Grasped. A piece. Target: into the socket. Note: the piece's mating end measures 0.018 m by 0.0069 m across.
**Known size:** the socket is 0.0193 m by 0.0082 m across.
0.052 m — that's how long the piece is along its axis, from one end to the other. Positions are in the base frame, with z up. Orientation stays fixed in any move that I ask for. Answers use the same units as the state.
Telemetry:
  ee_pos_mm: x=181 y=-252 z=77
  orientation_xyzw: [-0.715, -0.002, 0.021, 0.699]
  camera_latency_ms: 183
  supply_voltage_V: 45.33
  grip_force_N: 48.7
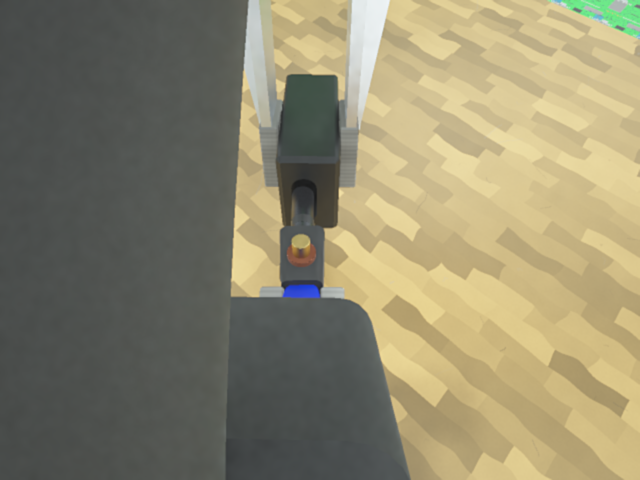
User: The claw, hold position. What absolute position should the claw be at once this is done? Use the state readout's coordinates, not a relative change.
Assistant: x=181 y=-252 z=77
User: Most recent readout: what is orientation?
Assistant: [-0.715, -0.002, 0.021, 0.699]
